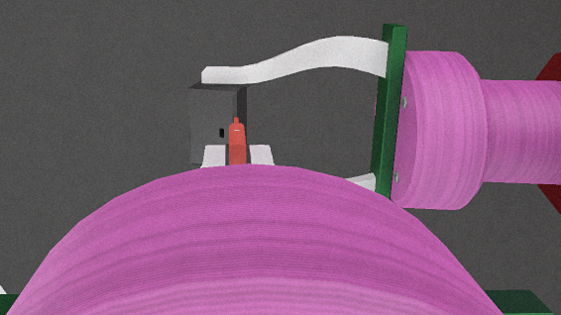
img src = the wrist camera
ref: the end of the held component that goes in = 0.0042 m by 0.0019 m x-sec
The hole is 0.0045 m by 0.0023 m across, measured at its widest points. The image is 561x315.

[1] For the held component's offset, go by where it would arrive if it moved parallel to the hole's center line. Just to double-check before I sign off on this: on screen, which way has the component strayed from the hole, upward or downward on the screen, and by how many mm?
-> Upward, 6.5 mm
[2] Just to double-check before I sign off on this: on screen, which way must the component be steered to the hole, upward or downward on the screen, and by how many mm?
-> Downward, 6.5 mm
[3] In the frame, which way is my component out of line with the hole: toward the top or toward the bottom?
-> top
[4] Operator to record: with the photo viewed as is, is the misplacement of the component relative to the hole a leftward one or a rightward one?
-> Rightward
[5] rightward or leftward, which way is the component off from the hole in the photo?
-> rightward
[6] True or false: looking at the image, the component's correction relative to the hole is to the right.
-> False
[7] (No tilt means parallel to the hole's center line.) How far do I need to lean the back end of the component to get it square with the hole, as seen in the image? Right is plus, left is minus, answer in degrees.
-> -17°
